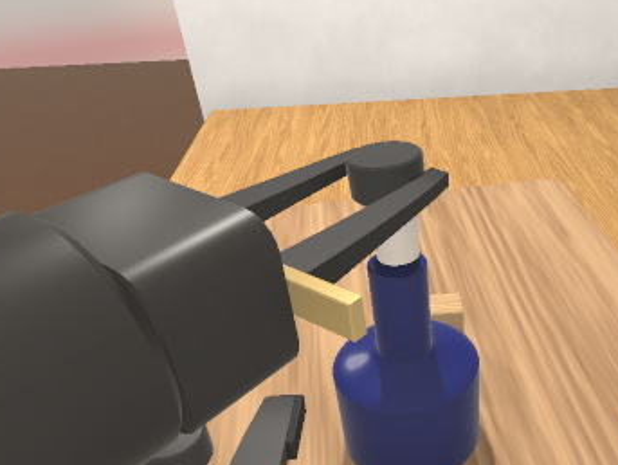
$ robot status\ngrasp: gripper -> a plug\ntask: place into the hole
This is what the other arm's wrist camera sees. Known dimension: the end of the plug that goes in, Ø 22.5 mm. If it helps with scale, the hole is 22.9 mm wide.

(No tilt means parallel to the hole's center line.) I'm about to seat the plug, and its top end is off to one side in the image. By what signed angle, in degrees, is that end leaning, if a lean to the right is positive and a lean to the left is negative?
-2.9°
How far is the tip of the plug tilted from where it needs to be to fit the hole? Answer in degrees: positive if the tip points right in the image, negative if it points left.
+2.9°
